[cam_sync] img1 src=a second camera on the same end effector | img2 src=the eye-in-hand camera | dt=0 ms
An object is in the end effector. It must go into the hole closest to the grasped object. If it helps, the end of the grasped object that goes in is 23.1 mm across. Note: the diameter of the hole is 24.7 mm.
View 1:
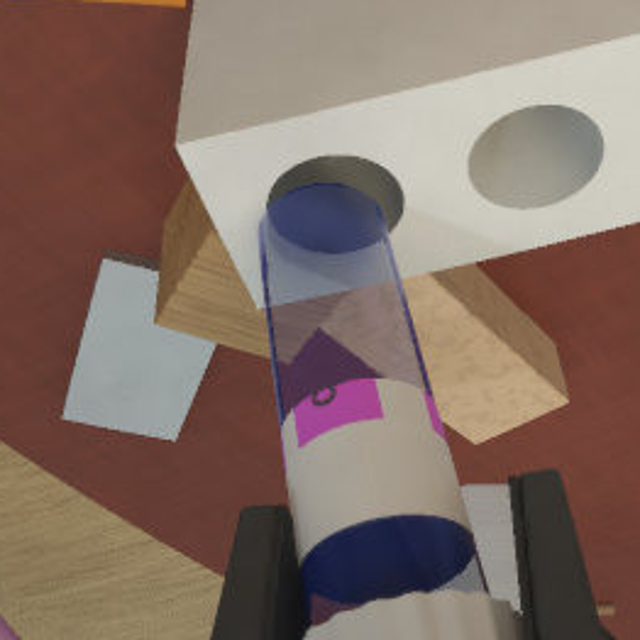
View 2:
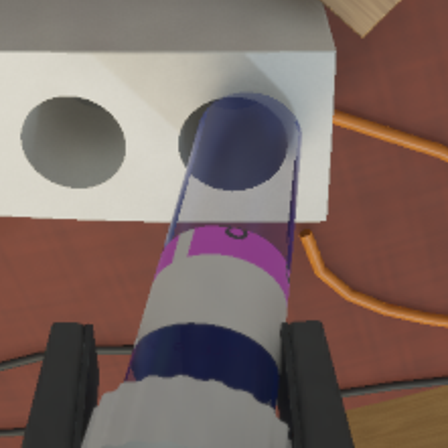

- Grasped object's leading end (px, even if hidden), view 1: (320, 230)
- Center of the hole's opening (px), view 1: (335, 206)
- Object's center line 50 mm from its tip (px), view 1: (364, 451)
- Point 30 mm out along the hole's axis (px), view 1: (345, 339)
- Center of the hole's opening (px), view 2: (232, 145)
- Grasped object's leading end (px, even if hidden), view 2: (250, 134)
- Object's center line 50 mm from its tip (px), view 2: (220, 290)
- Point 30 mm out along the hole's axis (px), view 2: (231, 222)
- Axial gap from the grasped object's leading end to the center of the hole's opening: 1.5 mm
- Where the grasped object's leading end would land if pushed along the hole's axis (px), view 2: (249, 131)
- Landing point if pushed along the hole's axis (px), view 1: (320, 224)
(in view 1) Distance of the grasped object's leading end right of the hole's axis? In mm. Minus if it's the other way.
-2.9
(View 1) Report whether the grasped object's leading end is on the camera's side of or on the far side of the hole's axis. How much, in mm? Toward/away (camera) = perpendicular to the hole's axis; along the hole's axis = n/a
Far side, 4.4 mm
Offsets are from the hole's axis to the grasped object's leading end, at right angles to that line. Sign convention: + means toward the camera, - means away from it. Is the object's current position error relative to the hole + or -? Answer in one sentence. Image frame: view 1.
The error is -.
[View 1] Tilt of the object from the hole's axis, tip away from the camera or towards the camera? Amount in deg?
Away, 5 degrees
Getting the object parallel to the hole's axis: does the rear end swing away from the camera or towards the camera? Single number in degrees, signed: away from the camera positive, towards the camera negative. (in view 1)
5
